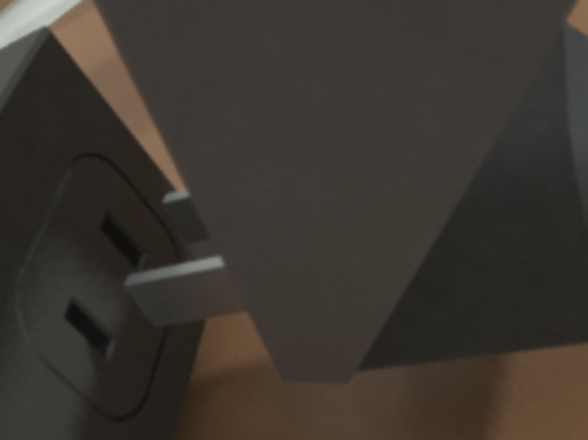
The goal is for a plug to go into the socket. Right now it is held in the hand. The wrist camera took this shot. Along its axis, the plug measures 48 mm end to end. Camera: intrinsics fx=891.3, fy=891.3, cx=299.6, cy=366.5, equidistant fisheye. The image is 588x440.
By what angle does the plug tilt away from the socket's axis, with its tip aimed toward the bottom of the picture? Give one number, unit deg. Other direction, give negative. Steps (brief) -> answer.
Tip at x=157, y=259
30 mm back along its center line: x=424, y=205
If it were straight, that would be at x=419, y=190
The difference has a component of 15.3 px toward the bottom of the picture
At about 10.83 px/mm, that's 15.3 / 10.83 = 1.4 mm
Its back end leans asin(1.4 / 30) = 3° that way, so its tip points toward the top of the picture
Final answer: -3
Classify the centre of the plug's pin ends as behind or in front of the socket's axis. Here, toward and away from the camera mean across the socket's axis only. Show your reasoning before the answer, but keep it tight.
Tip at x=157, y=259, socket at x=107, y=283
Gap along the axis ≈ 6.3 mm
Pushed straight in, it lands at x=112, y=272
Its miss has a component of 7.7 px away from the viewer
Scale that way ≈ 5.58 px/mm
Offset = 7.7 / 5.58 = 1.4 mm
Final answer: Behind
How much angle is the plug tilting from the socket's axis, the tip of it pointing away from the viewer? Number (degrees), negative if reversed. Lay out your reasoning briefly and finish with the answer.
If it were straight, the plug would be seen about 55° from end-on
It's seen about 56° from end-on
Its back end leans 56 - 55 = 1° away from the viewer, so its tip points toward the viewer
Final answer: -1
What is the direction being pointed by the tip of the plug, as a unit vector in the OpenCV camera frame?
[-0.89, 0.11, 0.44]
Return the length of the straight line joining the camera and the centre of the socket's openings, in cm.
9.9 cm
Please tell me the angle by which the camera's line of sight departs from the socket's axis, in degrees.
52
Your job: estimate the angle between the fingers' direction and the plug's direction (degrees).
65
